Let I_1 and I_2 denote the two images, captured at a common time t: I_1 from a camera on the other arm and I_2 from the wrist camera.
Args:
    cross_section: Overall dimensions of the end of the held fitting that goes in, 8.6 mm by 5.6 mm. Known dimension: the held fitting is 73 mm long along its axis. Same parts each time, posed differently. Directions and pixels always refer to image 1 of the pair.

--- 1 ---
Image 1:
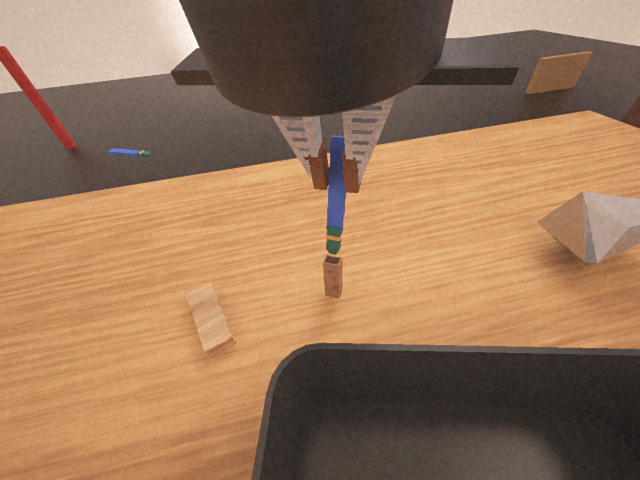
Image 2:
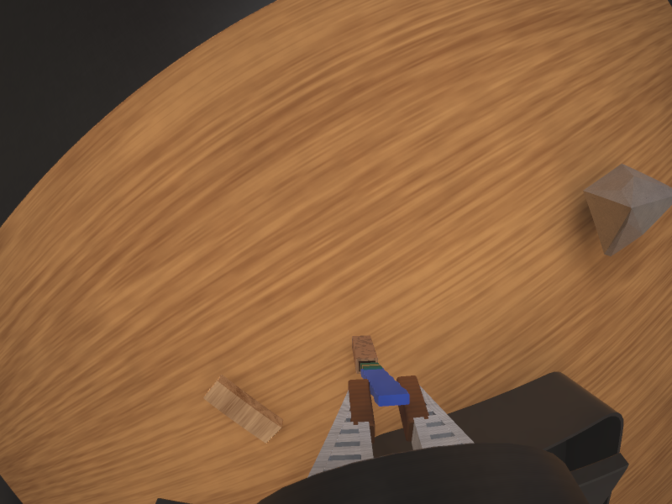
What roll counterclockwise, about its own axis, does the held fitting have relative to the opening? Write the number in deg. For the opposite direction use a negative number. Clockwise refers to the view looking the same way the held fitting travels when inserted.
-1

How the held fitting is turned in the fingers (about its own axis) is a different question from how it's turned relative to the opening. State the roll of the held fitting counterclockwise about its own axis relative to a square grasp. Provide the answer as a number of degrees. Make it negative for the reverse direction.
-1

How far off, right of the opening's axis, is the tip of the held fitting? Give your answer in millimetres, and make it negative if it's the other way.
1

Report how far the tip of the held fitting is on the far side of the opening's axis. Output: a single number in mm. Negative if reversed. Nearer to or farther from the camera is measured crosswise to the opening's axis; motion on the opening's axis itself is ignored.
2
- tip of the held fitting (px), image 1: (333,253)
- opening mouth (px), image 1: (332,260)

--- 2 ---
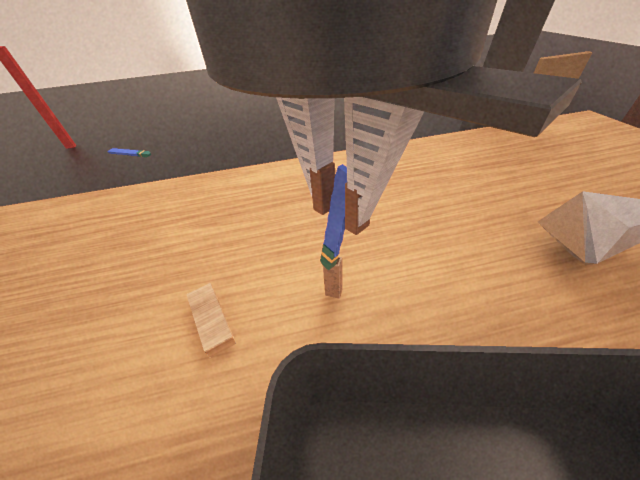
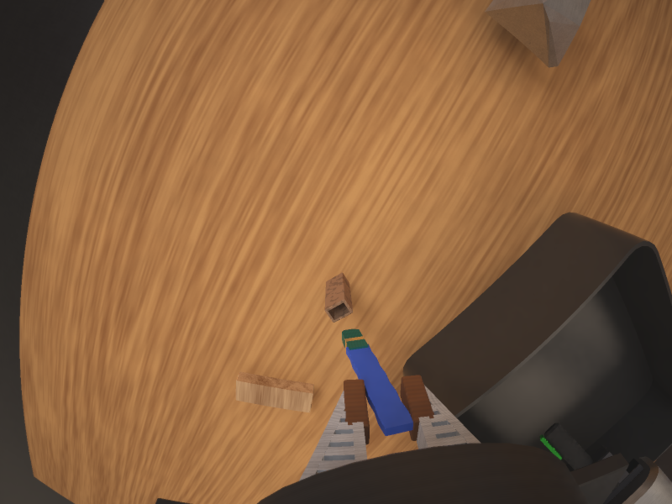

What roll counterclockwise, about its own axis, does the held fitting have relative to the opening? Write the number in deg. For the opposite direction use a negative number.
-29

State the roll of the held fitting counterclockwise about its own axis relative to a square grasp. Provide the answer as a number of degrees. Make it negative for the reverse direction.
0

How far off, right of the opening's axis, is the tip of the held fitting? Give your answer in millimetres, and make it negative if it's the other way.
-4

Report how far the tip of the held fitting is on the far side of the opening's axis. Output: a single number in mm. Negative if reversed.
-10
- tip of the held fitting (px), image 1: (327,266)
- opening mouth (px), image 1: (332,260)
